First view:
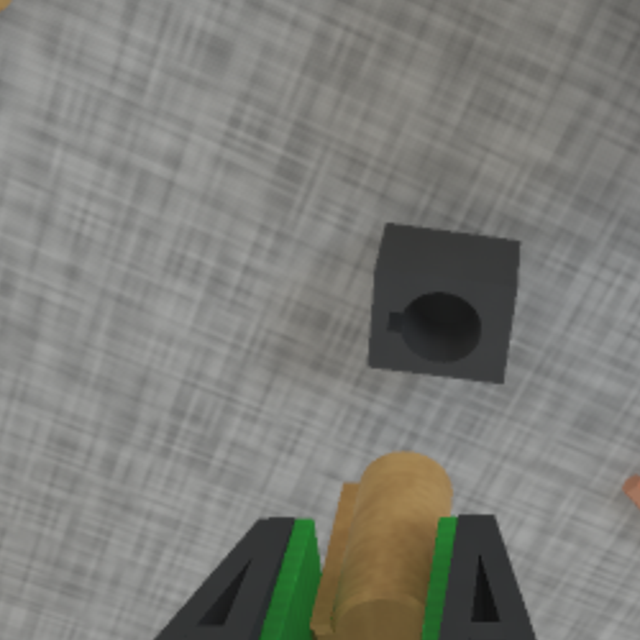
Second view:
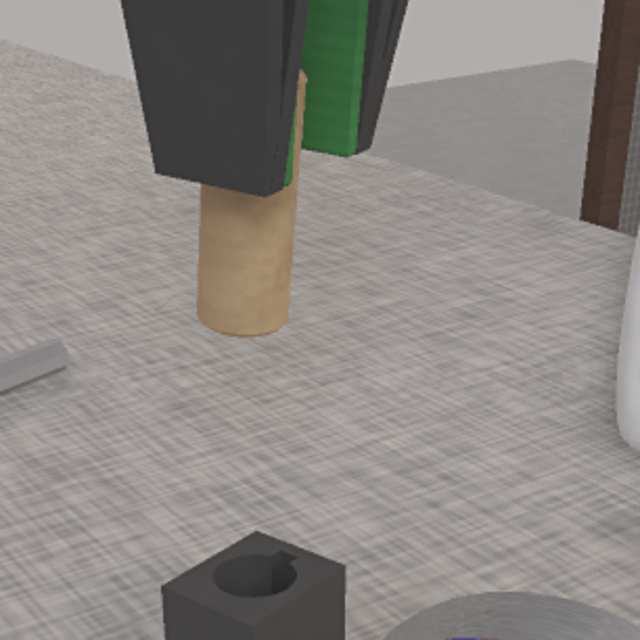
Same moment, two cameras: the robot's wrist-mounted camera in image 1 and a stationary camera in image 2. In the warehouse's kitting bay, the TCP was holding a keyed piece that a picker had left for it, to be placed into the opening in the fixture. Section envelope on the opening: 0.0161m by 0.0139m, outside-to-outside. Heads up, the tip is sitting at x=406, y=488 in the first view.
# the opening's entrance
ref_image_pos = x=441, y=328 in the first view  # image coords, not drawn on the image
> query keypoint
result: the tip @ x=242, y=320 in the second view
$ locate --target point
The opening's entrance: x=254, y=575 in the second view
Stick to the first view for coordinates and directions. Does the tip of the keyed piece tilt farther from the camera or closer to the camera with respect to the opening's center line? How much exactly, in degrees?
farther, 6 degrees
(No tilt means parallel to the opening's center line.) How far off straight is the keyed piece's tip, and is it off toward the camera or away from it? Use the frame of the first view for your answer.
6°, away from the camera
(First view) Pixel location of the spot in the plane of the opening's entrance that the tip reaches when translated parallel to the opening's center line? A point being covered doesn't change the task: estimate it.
x=429, y=339
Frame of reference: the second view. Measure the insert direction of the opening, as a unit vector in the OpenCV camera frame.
[0.03, 0.84, 0.54]
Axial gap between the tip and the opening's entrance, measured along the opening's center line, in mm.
42.1 mm
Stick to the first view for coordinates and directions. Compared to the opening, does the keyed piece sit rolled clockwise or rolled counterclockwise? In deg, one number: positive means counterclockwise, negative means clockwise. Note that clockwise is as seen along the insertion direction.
10
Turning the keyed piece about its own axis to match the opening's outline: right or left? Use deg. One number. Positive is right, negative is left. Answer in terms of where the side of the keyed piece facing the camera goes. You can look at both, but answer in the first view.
10
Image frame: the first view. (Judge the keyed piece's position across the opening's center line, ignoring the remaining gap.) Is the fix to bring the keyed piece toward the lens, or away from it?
Toward the lens, 2.7 mm.
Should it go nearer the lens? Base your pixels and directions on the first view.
Yes
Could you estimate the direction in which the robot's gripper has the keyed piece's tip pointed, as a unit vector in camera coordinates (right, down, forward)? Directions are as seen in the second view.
[-0.05, 0.80, 0.60]
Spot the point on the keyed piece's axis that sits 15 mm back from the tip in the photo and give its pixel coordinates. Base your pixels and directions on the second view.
x=247, y=220
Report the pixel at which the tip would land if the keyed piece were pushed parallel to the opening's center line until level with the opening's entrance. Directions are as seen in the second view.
x=249, y=566
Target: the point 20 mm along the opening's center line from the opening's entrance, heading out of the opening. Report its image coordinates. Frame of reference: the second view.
x=251, y=464
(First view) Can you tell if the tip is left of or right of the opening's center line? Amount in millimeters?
left, 1.6 mm
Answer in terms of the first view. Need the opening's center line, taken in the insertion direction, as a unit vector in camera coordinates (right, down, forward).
[-0.01, -0.59, 0.81]
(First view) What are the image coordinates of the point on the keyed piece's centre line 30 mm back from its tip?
x=387, y=612
